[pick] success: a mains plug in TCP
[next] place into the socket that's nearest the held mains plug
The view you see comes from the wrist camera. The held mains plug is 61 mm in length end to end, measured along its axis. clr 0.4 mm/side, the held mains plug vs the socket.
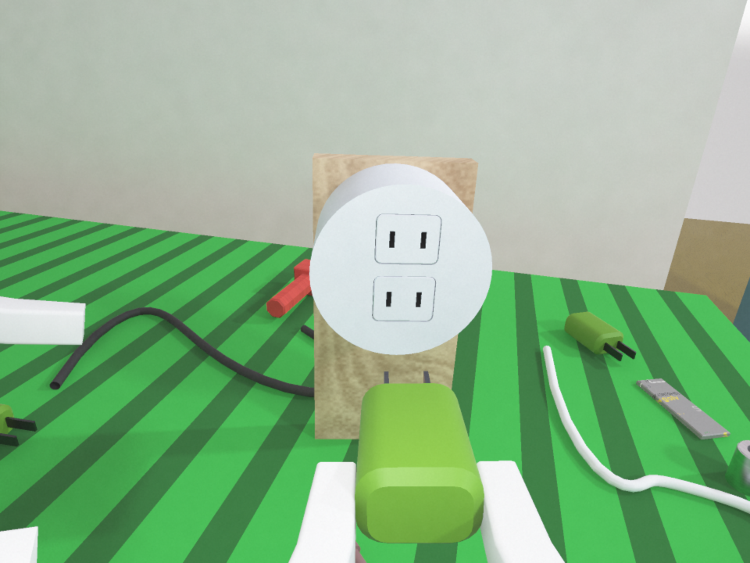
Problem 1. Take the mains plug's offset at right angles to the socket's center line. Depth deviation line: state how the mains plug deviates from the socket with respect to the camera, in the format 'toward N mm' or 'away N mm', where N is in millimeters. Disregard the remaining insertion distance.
away 2 mm

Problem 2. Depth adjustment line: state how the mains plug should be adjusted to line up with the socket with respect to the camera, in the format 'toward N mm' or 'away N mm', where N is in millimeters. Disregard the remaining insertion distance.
toward 2 mm

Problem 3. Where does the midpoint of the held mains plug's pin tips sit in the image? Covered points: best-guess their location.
(405, 379)

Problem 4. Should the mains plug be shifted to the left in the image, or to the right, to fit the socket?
It should be shifted to the right.

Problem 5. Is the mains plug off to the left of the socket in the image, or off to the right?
It's off to the left.

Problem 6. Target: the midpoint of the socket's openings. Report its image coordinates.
(403, 299)

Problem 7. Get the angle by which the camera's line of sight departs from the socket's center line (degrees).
26

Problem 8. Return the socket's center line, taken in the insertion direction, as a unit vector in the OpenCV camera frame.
[-0.05, -0.39, 0.92]

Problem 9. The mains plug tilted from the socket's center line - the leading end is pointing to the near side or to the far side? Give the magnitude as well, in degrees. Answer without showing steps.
8 deg to the far side

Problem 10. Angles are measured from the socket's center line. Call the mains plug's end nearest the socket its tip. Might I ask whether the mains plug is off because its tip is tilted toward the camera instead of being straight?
No

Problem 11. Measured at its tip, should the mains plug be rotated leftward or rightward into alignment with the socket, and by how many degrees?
Leftward, 2°

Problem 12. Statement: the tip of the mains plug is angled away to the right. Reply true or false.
true

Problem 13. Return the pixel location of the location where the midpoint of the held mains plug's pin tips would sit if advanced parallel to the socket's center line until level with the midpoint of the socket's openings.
(391, 306)

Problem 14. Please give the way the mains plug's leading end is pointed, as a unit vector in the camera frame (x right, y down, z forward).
[0.01, -0.27, 0.96]

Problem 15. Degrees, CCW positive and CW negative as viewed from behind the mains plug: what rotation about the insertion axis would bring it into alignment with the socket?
-3°

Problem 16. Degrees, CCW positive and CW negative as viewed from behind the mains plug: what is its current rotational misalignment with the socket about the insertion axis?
3°

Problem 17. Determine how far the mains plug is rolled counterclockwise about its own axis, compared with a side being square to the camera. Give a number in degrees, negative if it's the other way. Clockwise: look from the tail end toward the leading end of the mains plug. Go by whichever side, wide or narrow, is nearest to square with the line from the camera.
-6
